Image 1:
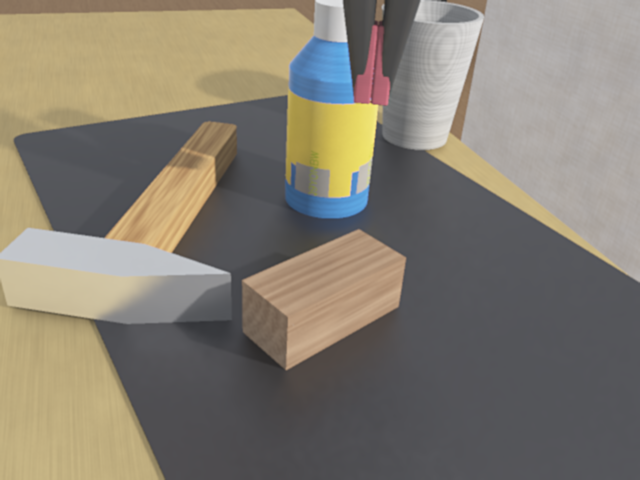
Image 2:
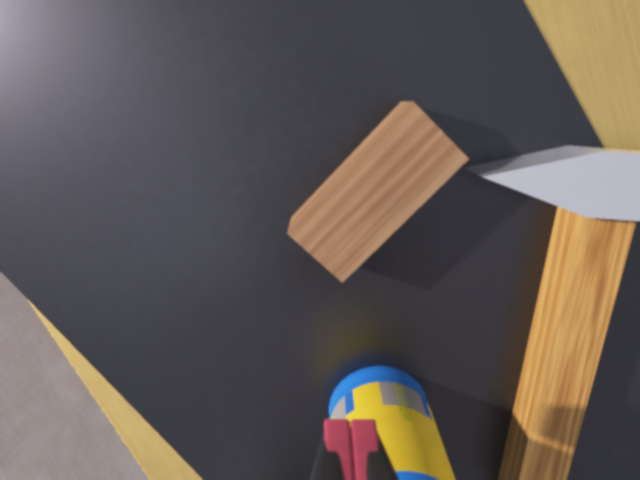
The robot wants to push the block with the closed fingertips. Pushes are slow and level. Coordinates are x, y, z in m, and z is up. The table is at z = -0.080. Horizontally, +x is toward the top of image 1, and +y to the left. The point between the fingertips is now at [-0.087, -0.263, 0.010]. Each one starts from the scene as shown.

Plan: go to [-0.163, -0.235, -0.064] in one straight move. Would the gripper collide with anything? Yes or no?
Yes

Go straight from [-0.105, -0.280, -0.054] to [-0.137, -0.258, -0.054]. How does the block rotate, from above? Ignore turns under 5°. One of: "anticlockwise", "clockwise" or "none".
none

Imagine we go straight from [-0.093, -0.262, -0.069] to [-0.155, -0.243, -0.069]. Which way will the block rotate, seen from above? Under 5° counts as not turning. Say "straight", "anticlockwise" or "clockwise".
clockwise

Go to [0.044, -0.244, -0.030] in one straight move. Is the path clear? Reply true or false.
false

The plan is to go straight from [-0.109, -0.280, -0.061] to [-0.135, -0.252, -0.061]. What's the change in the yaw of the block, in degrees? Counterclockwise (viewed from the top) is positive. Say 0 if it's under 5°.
15
